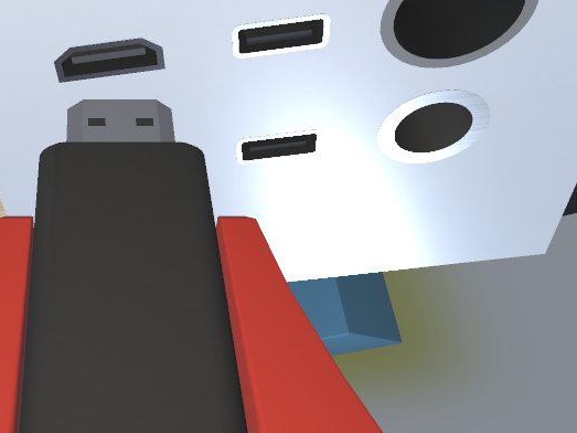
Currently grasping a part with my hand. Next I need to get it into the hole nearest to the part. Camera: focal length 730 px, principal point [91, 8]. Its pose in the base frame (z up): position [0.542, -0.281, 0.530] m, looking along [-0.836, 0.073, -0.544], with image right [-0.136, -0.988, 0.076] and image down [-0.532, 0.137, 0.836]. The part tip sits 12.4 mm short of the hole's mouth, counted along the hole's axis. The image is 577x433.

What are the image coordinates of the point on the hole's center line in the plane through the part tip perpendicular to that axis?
[113, 121]
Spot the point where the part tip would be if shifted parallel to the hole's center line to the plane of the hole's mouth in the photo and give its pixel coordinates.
[114, 48]
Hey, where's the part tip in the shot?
[119, 110]
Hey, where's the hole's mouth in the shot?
[108, 59]
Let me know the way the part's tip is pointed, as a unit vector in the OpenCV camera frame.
[0.00, -0.62, 0.79]
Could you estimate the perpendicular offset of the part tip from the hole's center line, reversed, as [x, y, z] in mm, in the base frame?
[-2.1, 1.1, 0.7]
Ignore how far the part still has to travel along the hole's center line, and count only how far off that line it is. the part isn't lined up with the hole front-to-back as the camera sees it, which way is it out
forward, toward the camera
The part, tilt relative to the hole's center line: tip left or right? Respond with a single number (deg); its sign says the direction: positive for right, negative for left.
2
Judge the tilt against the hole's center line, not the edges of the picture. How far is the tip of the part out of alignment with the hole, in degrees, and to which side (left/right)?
2 degrees, right
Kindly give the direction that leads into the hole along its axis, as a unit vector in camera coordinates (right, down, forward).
[-0.03, -0.64, 0.77]
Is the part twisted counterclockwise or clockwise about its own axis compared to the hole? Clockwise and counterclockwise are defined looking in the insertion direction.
clockwise
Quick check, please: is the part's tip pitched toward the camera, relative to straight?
No
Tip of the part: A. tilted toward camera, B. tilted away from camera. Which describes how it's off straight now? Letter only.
B
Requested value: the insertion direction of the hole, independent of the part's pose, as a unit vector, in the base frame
[-0.30, 0.00, -0.95]
